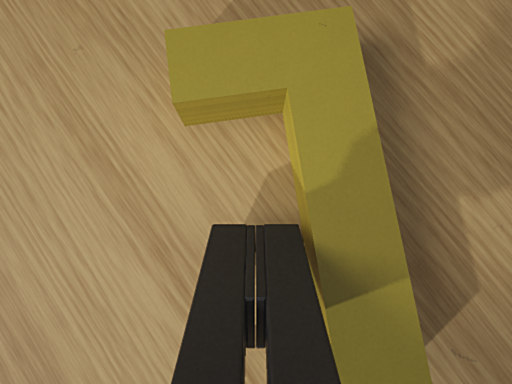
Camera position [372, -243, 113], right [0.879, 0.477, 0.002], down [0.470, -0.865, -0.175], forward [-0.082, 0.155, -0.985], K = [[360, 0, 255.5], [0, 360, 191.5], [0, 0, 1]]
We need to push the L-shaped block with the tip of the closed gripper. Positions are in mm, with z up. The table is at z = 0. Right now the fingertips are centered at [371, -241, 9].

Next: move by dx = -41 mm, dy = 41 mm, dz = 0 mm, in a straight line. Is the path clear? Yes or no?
No
